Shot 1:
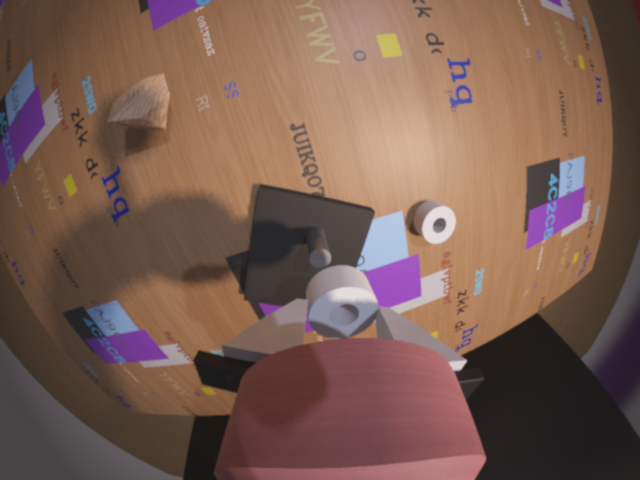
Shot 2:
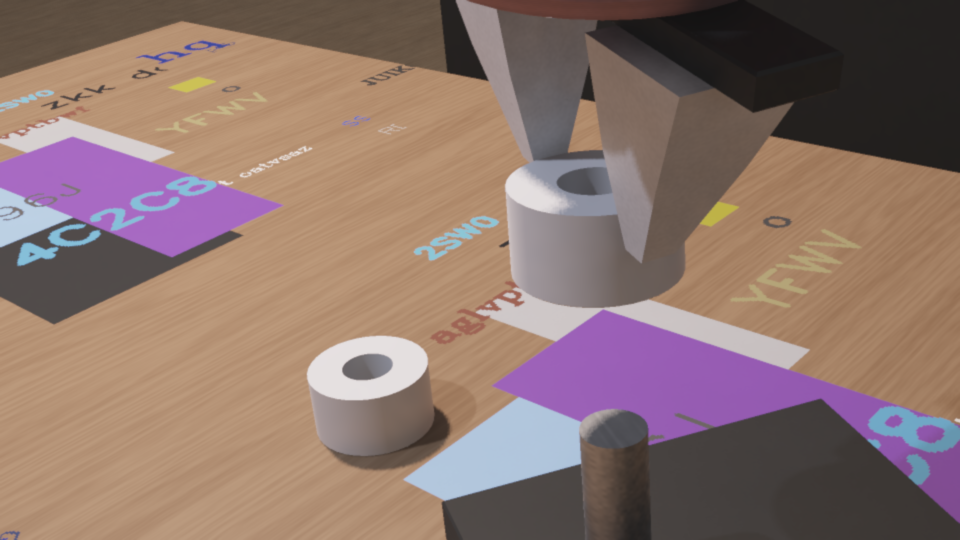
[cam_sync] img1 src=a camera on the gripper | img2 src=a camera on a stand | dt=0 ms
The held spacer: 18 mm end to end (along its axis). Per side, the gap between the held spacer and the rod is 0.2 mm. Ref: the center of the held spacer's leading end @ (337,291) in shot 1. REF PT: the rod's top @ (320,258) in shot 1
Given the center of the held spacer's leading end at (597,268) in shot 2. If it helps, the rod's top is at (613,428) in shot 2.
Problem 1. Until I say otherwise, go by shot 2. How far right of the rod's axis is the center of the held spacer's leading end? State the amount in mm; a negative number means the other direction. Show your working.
Leading end at (597,268), rod at (613,428)
Gap along the axis ≈ 32.5 mm
Pushed straight on, it lands at (604,410)
Its miss has a component of 8.1 px left
Scale that way ≈ 5.0 px/mm
Offset = 8.1 / 5.0 = 1.6 mm
So: -1.6
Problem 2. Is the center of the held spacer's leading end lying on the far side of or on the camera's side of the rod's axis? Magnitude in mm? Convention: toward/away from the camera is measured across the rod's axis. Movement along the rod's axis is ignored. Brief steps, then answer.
Shot 2: leading end at (597,268), rod at (613,428)
Shot 1: leading end at (337,291), rod at (320,258)
Let g be the gap along the axis, d the offset away from shot 2's camera, and s the offset to the right in shot 2
s ≈ -1.6 mm
In shot 2 it looks 30.4 mm out along the axis: 0.82 g + 0.57 d = 30.4
In shot 1 it looks 5.6 mm across the axis (right is positive): 0.7 d - 0.72 s = 5.6
Solving: g = 32.7 mm, d = 6.4 mm
So: Far side, 6.4 mm
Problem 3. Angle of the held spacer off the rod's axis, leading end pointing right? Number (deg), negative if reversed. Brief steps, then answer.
Leading end at (597,268)
10 mm back along its center line: (596,220)
If it were straight, that would be at (595,221)
The difference has a component of 0.6 px right
At about 5.34 px/mm, that's 0.6 / 5.34 = 0.1 mm
Its tail end leans asin(0.1 / 10) = 1° that way, so its leading end points left
So: -1
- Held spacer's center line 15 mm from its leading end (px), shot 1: (343,311)
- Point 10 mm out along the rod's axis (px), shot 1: (321,266)
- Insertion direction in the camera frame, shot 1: [-0.10, -0.42, 0.90]
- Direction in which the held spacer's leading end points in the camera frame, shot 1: [-0.11, -0.44, 0.89]
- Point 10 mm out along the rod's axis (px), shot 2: (611,385)
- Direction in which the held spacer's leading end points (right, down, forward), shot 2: [0.07, 0.90, 0.42]
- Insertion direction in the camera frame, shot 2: [0.08, 0.89, 0.45]
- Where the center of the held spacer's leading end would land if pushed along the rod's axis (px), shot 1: (329,261)
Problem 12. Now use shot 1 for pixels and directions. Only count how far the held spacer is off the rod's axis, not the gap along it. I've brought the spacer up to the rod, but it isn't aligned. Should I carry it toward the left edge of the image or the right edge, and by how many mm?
The left edge, 5.5 mm
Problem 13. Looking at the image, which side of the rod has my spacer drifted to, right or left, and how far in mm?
Right, 5.5 mm
